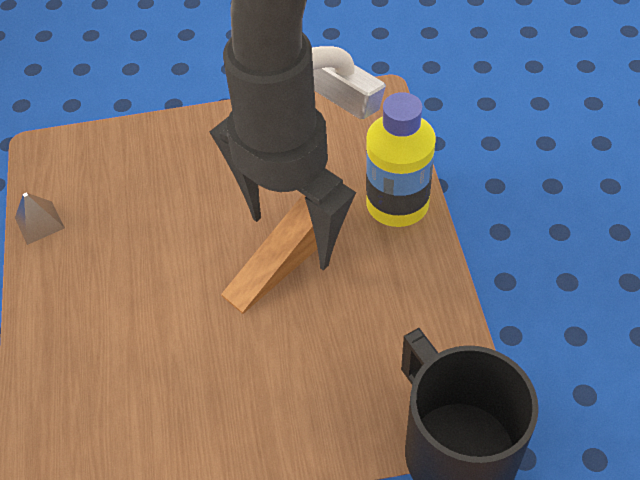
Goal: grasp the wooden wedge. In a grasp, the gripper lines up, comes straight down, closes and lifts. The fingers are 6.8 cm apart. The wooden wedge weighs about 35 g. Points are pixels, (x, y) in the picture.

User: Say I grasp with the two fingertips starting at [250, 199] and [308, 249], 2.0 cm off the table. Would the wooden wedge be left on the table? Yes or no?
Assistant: No
